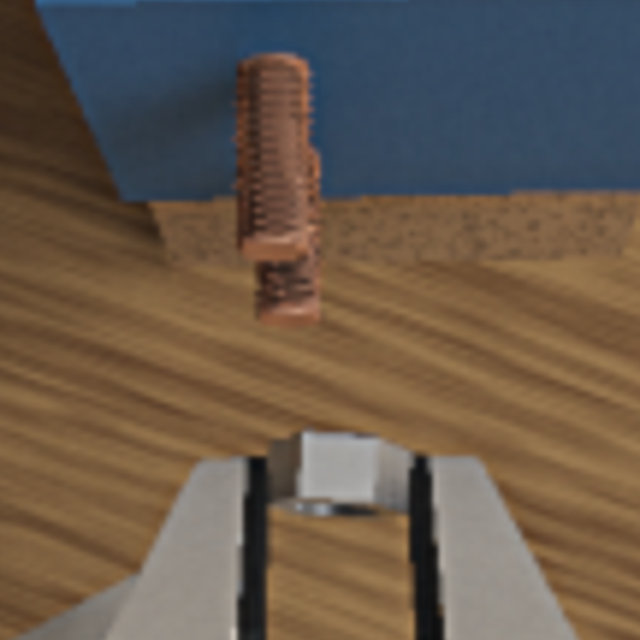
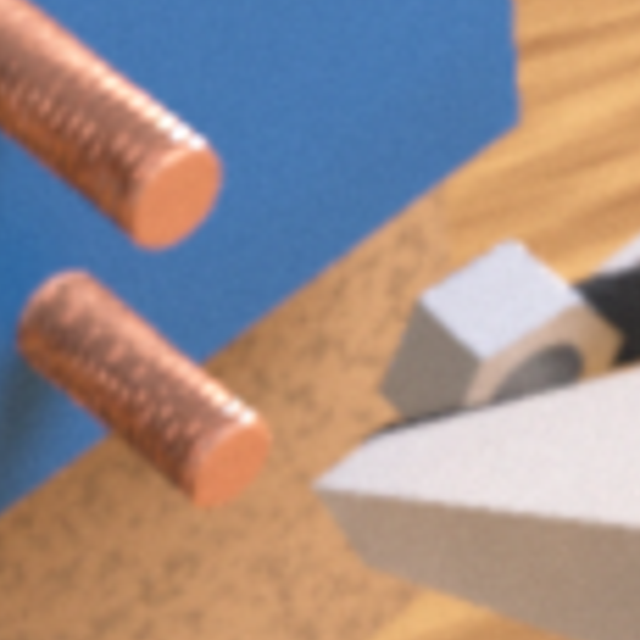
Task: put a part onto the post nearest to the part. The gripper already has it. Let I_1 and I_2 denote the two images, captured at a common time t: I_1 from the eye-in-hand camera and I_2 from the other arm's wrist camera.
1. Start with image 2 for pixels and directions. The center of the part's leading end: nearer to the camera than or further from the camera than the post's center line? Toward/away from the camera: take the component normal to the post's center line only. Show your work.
Image 2: leading end at (465, 332), post at (177, 199)
Image 1: leading end at (341, 444), post at (273, 251)
Let g be the gap along the axis, d the offset away from image 2's camera, and s the offset downward in image 2
s ≈ -3.8 mm
In image 2 it looks 14.4 mm out along the axis: 0.83 g + 0.56 d + 0.01 s = 14.4
In image 1 it looks 5.1 mm across the axis (right is positive): 0.49 d - 0.87 s = 5.1
Solving: g = 14.9 mm, d = 3.7 mm
=> Further
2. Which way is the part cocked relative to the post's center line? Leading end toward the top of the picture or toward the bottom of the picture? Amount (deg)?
4° up
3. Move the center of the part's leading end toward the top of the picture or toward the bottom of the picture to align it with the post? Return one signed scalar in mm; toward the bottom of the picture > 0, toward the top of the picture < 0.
3.8
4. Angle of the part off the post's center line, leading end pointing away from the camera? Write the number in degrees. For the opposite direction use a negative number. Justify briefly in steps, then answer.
Leading end at (465, 332)
10 mm back along its center line: (599, 459)
If it were straight, that would be at (613, 450)
The difference has a component of 4.3 px nearer to the camera
At about 9.22 px/mm, that's 4.3 / 9.22 = 0.5 mm
Its tail end leans asin(0.5 / 10) = 3° that way, so its leading end points further from the camera
=> 3
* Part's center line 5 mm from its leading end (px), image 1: (336, 508)
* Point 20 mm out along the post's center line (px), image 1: (275, 506)
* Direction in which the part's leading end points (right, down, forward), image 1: [0.07, -0.98, 0.18]
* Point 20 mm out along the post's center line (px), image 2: (460, 430)
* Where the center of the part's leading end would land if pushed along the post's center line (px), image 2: (257, 166)
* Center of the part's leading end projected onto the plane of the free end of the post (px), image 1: (338, 256)
